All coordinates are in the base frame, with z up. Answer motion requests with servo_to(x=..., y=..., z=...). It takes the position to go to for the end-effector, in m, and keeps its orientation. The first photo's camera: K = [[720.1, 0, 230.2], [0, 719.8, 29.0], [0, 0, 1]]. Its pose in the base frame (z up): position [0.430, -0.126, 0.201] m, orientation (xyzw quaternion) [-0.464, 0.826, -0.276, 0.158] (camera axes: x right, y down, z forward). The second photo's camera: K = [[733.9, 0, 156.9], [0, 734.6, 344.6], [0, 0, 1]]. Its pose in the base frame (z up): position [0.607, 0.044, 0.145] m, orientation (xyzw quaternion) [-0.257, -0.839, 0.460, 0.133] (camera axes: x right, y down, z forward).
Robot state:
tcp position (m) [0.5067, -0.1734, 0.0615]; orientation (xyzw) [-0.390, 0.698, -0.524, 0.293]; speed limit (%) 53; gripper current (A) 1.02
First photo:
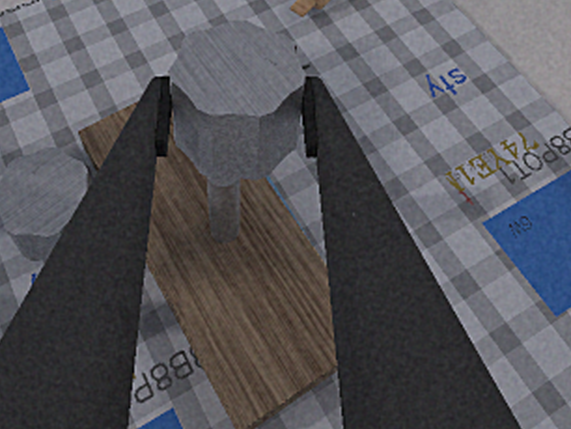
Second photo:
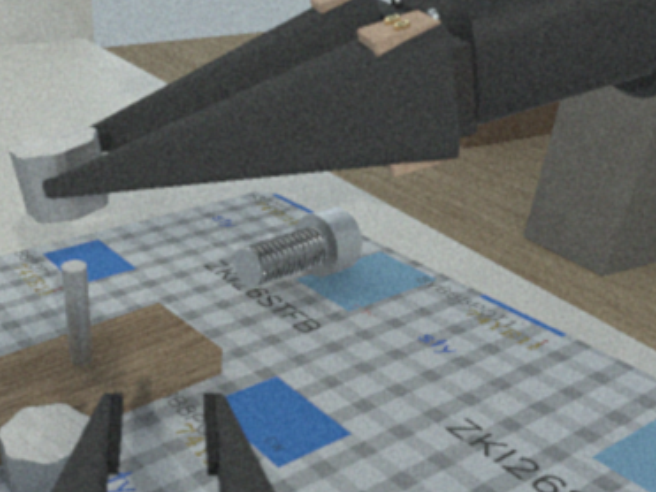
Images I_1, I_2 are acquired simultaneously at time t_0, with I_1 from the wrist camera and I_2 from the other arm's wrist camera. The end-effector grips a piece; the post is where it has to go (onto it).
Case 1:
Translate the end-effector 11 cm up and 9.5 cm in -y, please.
servo_to(x=0.5067, y=-0.2684, z=0.1715)
